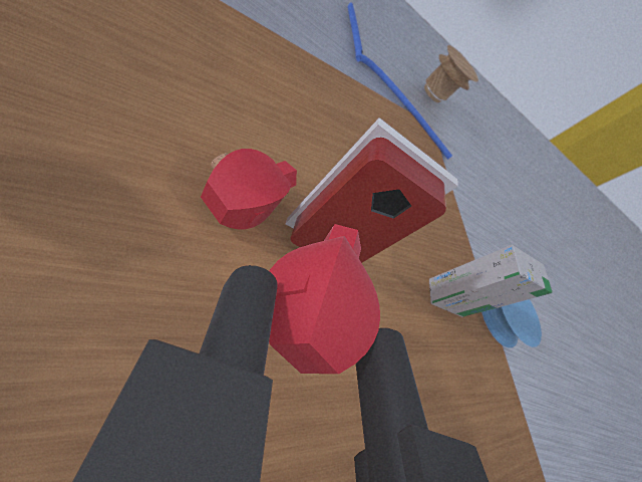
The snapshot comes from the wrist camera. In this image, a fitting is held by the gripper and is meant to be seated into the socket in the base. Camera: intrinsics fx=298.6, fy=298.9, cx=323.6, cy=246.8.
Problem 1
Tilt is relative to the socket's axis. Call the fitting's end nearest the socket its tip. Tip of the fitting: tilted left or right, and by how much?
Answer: Right by 4°

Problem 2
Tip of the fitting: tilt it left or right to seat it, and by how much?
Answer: Left by 4°

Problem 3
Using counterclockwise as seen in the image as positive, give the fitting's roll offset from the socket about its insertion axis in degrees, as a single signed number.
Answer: -25

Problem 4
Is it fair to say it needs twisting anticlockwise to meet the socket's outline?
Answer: Yes

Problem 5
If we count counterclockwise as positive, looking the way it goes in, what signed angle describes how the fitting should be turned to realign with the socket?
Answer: 25°

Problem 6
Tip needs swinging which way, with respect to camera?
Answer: Toward the camera.

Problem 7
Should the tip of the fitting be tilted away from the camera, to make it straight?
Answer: No

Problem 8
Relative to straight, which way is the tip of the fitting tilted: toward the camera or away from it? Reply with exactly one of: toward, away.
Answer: away

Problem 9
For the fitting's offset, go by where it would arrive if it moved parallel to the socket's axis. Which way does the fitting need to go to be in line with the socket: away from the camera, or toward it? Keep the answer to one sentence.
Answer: It needs to go toward the camera.

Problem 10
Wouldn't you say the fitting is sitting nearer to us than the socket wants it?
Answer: No

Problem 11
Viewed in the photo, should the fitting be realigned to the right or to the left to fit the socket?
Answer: Right

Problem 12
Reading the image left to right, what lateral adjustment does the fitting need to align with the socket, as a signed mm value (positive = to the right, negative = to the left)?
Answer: +16.7 mm
